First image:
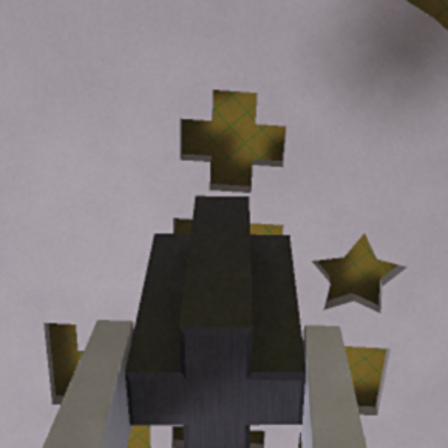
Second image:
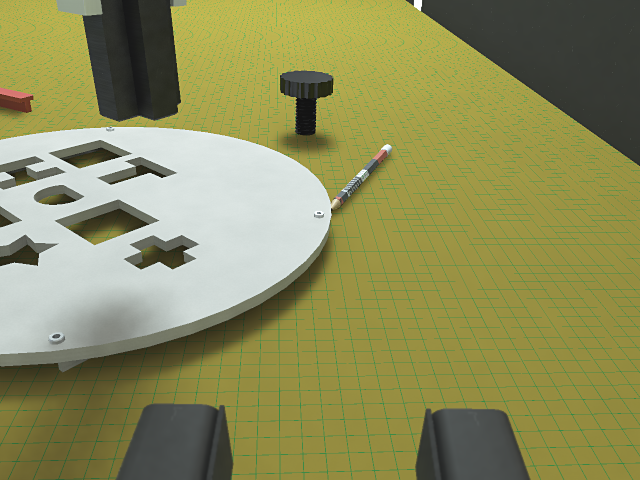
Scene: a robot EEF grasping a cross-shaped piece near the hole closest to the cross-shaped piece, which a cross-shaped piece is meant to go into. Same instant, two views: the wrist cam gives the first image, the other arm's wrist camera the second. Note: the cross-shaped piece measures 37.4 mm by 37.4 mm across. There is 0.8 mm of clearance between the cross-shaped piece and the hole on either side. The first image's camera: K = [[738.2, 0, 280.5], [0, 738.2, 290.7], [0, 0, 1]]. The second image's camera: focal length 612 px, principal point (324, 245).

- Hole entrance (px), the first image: (232, 143)
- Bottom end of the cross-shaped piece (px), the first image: (222, 254)
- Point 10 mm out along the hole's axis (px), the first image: (231, 153)
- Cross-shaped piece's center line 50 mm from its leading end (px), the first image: (218, 363)
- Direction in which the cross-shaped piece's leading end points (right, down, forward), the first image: [-0.05, -0.53, 0.85]
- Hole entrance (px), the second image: (162, 251)
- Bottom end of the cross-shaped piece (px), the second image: (141, 110)
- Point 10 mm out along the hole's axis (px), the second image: (160, 235)
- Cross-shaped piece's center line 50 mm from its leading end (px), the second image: (126, 2)
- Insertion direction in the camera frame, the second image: [-0.04, 0.88, 0.48]
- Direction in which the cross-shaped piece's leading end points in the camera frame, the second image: [-0.01, 0.87, 0.50]
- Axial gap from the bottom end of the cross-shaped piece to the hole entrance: 78.0 mm
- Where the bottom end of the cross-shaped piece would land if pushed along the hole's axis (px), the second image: (156, 249)
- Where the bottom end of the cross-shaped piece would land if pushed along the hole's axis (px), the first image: (233, 154)
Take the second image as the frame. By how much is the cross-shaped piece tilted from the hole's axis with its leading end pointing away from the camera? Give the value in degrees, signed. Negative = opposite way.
0
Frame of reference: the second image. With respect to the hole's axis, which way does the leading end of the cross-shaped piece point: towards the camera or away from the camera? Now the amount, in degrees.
0 degrees
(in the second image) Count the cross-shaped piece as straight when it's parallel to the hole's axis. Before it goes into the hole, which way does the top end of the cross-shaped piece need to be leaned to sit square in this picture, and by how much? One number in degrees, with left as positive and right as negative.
-2°
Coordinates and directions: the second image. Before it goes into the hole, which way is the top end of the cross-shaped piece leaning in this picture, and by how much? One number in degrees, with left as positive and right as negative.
2°
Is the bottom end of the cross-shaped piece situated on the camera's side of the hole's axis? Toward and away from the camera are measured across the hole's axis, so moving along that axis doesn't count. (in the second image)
No
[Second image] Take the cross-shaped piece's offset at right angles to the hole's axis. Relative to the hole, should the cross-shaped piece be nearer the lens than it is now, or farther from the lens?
Nearer
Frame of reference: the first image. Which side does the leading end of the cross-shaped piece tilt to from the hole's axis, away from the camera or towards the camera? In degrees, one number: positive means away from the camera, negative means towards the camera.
-1
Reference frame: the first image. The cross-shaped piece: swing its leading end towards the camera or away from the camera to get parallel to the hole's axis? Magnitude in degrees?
Away, 1 degree
